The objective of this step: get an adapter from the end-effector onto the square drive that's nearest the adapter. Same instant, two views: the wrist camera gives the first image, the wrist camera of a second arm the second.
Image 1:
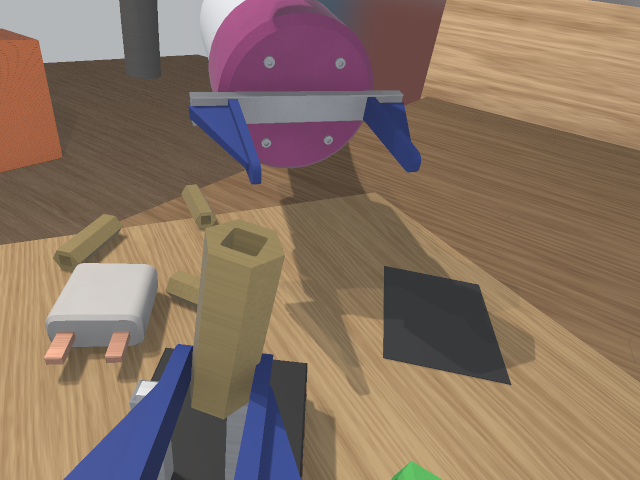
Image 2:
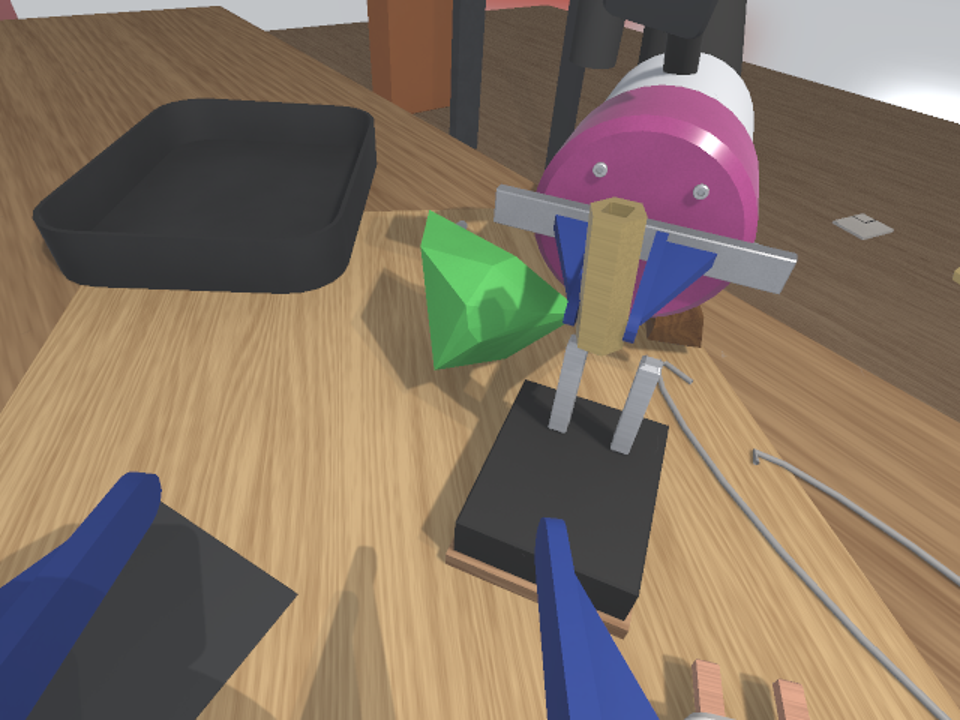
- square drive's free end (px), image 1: [243, 398]
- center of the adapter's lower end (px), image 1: [220, 390]
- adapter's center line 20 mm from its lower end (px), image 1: [230, 329]
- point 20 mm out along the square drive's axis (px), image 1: [247, 337]
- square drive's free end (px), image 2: [579, 340]
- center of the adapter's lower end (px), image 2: [598, 340]
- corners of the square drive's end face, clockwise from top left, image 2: [573, 332], [590, 337], [586, 347], [569, 342]
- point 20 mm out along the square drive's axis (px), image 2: [593, 286]
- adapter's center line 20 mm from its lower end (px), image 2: [606, 284]
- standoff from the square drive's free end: 1.9 mm
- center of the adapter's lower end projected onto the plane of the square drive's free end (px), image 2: [597, 345]
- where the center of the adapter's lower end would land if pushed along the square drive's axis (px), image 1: [220, 395]

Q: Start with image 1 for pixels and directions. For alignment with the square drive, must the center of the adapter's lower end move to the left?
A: no

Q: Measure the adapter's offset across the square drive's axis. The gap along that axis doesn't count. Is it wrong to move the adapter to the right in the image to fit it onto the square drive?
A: No

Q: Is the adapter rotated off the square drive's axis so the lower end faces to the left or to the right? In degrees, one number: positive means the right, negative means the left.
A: -5

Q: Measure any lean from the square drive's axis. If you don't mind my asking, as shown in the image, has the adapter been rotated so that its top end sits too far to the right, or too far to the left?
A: Its top end sits 5° too far to the right.

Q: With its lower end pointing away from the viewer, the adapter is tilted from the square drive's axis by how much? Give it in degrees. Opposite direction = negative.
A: 1

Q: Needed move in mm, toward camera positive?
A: 1.0 mm

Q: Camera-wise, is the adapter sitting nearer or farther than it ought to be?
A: farther

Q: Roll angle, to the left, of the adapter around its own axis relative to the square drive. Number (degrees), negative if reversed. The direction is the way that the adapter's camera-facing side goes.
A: 12
